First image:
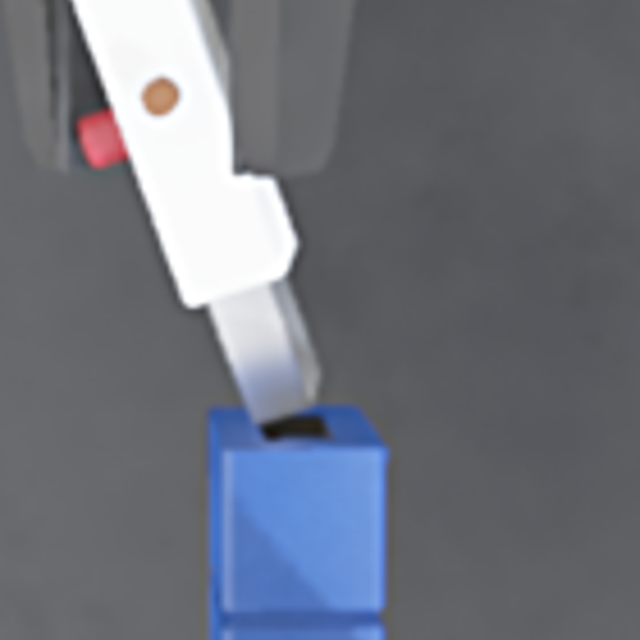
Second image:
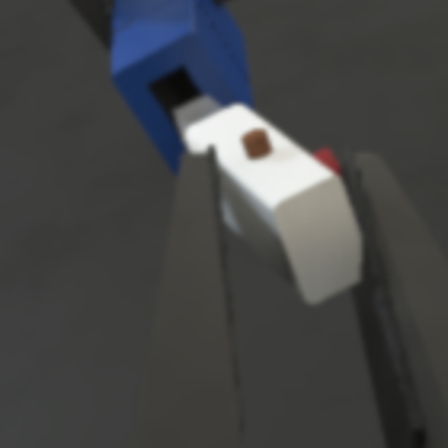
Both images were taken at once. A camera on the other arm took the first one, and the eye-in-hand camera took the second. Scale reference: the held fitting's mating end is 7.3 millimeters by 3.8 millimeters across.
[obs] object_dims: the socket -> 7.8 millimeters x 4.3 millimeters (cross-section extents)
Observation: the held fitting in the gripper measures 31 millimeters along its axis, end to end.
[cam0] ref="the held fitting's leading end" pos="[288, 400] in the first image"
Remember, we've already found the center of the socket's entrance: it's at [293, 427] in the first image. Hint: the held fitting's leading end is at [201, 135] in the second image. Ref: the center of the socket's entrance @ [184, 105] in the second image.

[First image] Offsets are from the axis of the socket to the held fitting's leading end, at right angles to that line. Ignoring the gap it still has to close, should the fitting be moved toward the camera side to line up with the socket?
Yes
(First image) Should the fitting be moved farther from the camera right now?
No
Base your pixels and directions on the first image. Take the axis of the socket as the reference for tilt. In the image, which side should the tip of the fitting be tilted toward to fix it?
Left
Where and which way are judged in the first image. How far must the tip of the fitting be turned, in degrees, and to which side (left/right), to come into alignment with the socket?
20 degrees, left
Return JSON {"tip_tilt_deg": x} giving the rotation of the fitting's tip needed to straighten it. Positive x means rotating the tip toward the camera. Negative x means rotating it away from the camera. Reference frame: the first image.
{"tip_tilt_deg": 3}
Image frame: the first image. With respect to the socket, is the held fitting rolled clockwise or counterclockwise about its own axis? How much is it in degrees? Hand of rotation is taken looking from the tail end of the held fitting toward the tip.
Clockwise, 11 degrees
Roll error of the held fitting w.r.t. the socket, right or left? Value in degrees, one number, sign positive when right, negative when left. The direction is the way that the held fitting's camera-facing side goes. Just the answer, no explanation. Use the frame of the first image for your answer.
-11
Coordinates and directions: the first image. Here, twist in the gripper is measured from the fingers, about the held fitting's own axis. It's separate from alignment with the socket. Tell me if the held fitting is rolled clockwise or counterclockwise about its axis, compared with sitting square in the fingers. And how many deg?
Counterclockwise, 22 degrees
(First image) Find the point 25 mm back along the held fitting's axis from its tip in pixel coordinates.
[151, 23]
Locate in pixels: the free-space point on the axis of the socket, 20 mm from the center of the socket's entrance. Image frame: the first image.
[294, 100]
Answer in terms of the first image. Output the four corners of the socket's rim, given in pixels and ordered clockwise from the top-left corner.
[253, 415], [321, 414], [336, 440], [264, 441]
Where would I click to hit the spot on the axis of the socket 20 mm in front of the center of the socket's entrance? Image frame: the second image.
[190, 210]
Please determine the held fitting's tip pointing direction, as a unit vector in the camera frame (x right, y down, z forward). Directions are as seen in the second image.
[-0.30, -0.11, 0.95]
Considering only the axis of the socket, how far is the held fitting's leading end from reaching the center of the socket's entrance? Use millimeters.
1.1 mm
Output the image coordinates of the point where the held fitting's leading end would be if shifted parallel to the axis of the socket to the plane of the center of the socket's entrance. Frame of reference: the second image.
[200, 130]
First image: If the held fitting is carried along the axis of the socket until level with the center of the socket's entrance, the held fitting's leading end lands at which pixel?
[288, 417]
